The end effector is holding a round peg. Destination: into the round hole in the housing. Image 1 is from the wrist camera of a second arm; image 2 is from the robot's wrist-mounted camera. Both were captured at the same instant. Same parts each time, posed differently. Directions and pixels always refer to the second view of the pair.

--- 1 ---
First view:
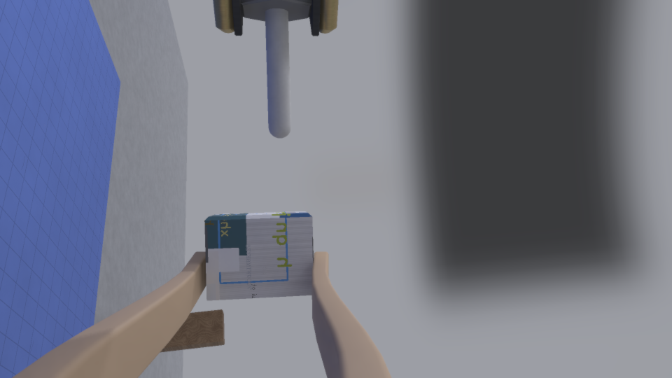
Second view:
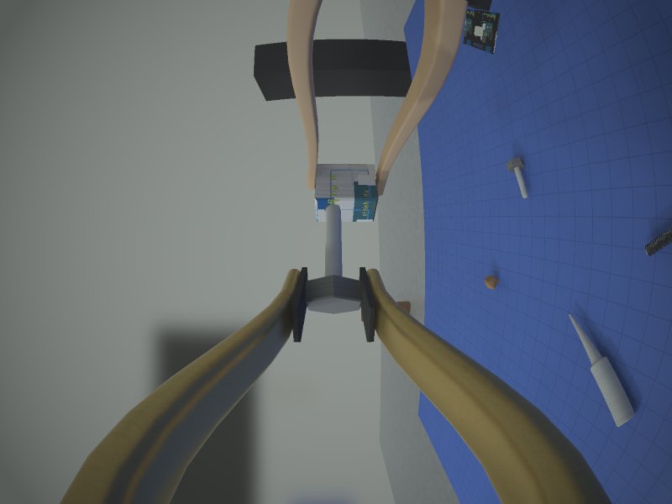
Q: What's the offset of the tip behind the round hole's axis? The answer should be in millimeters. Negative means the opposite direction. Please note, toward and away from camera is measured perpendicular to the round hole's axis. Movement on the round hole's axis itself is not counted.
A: -32.0
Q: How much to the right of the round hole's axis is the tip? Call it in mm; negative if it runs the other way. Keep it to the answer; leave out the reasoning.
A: +0.1
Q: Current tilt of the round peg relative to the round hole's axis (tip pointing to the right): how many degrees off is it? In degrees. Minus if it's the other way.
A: 0.0
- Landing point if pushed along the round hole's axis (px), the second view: (333, 167)

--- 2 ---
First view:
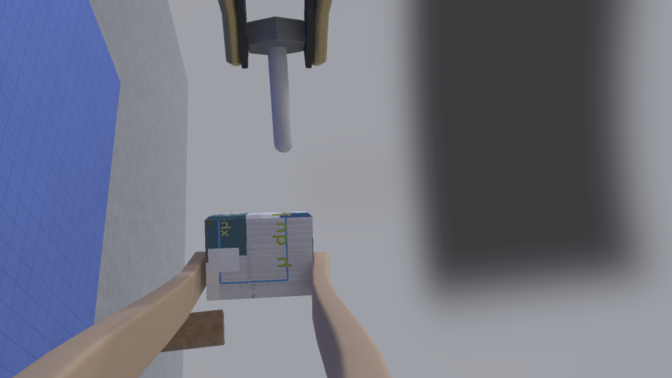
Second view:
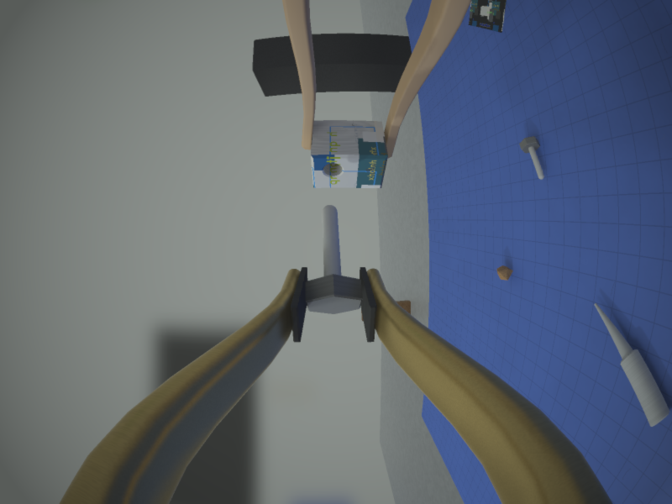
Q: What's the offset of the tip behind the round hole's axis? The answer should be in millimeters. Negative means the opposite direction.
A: 0.0
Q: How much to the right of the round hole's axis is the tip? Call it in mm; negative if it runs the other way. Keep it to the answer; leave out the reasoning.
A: -1.4
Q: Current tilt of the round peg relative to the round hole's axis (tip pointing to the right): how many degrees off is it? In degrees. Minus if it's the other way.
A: -2.4
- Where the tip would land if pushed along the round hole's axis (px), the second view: (329, 170)

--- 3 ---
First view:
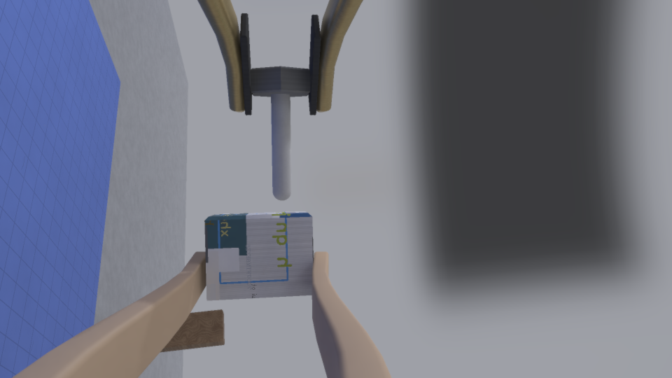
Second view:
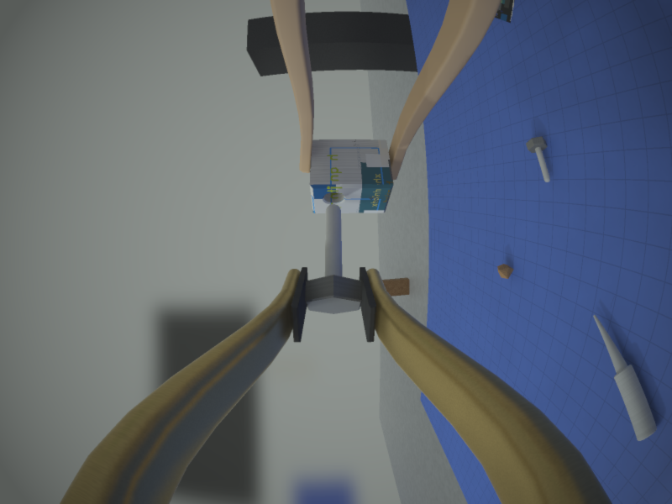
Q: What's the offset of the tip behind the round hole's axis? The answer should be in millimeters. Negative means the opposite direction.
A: -1.4
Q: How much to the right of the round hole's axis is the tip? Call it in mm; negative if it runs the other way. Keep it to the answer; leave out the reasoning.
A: -0.3
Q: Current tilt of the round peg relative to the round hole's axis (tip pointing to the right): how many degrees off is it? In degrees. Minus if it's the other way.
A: +0.7
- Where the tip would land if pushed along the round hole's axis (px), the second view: (333, 197)

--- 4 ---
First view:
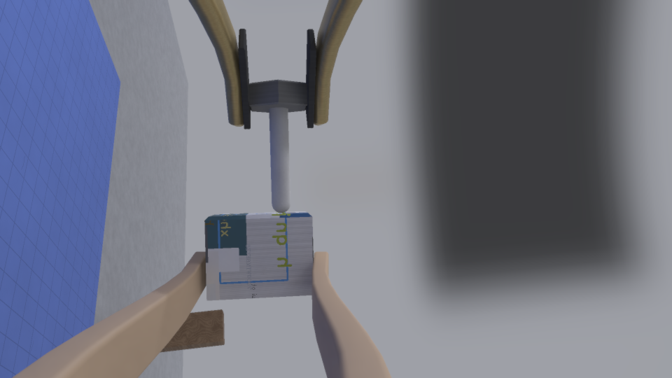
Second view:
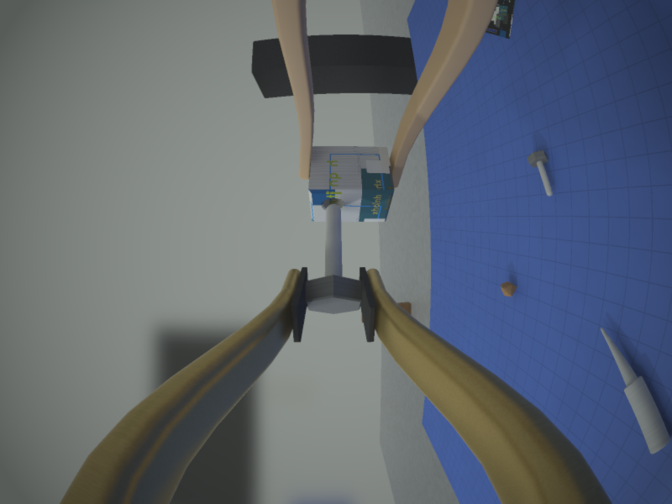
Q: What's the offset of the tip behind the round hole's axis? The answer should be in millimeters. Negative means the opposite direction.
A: 0.0
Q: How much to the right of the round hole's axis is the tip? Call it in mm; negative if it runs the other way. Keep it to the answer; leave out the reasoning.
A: 0.0
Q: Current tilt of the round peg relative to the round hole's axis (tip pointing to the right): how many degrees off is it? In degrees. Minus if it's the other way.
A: 0.0
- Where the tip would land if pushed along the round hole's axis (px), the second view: (333, 205)
